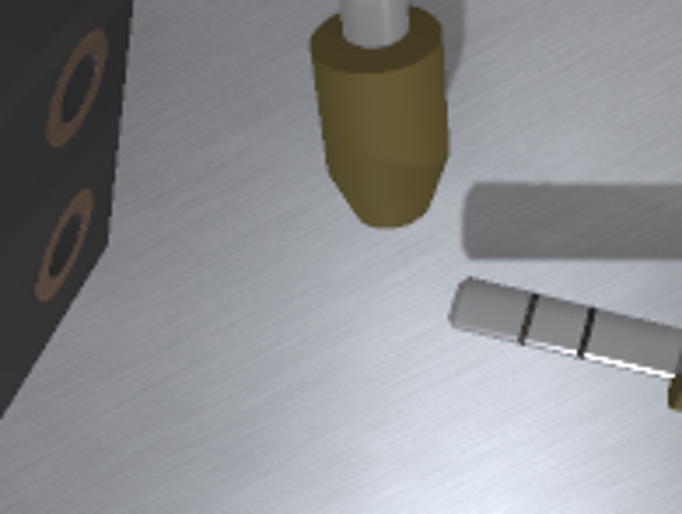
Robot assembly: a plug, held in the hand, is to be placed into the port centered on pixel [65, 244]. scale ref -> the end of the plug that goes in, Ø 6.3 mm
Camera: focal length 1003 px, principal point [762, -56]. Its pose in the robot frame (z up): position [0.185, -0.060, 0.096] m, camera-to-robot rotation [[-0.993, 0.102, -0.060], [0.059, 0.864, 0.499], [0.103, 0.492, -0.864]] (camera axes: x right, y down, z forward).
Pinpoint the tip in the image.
[453, 300]
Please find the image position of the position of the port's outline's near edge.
[56, 242]
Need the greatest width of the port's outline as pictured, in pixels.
73 px
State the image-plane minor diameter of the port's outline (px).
18 px
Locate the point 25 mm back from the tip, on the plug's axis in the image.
[645, 346]
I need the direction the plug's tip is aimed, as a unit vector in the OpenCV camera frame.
[-0.95, -0.29, -0.14]
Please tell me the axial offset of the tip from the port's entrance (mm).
39.9 mm
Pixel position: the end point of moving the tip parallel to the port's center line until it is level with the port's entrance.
[104, 241]
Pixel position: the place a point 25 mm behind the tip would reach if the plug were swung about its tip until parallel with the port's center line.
[644, 332]
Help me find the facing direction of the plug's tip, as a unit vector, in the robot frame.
[0.92, -0.38, -0.12]
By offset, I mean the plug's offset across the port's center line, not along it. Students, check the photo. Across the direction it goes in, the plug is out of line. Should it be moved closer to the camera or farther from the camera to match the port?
Closer
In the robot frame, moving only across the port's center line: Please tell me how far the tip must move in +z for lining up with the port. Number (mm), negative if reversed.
10.1
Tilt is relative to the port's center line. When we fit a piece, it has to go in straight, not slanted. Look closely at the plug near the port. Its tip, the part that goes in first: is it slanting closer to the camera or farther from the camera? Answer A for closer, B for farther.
B
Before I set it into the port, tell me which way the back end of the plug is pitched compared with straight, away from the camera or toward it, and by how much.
Toward the camera by 6°
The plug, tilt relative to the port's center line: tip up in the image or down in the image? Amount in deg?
Up, 4°
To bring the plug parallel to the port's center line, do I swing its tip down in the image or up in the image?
Down
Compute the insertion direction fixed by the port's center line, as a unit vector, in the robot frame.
[0.91, -0.41, 0.00]
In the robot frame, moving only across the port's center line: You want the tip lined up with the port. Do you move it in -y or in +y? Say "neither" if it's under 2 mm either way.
-y
